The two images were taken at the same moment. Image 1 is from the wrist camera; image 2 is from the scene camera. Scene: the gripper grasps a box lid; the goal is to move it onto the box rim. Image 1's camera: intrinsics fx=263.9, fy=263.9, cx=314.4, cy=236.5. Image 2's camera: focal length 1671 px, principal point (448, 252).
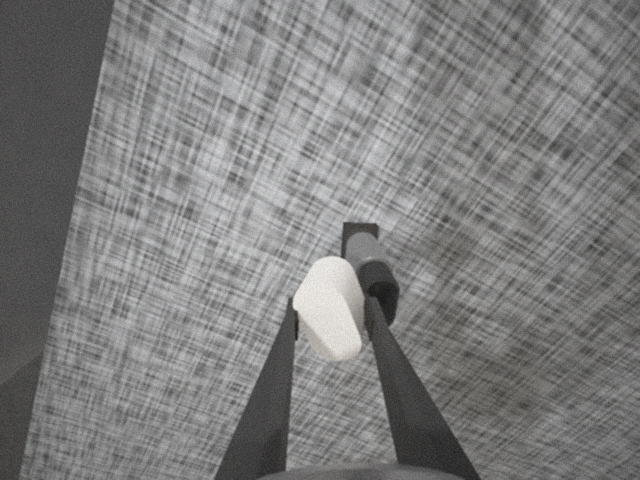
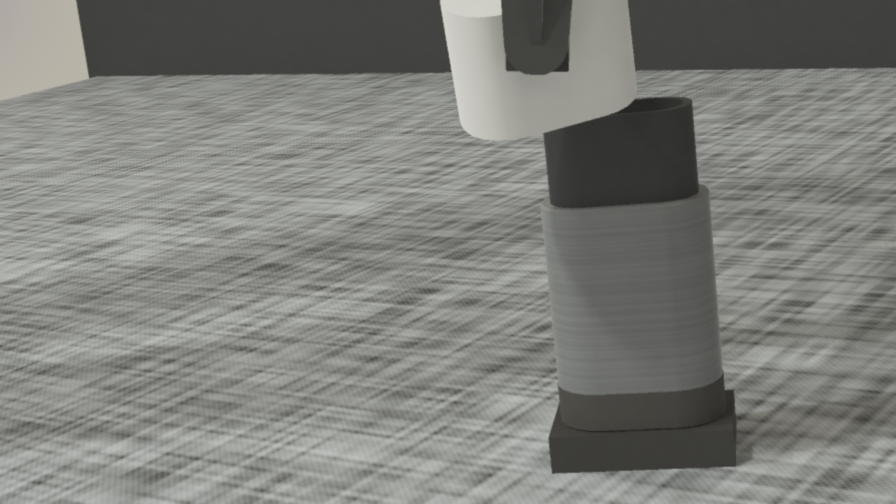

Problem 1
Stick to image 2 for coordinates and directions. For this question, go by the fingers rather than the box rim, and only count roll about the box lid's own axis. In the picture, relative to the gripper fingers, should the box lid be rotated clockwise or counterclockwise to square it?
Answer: It should be rotated clockwise.

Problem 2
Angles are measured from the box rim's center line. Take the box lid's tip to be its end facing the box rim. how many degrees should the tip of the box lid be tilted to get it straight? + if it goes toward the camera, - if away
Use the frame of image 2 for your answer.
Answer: +14.9°

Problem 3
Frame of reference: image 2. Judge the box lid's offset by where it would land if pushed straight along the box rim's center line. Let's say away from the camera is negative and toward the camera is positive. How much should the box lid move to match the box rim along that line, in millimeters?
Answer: -27 mm

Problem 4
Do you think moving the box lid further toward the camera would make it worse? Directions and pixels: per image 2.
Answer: Yes

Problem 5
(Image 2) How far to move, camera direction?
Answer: 27 mm away from the camera.

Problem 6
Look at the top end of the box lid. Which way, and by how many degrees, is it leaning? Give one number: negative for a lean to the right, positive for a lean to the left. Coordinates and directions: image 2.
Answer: +1.8°

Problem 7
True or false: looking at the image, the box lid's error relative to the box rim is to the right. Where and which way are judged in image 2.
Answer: False

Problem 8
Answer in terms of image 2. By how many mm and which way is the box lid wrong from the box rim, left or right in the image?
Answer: 17 mm left

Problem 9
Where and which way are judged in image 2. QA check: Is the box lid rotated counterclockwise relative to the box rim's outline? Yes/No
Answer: Yes

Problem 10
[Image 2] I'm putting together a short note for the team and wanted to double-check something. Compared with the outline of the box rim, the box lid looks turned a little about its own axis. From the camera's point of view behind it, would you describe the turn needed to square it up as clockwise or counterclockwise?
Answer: Clockwise
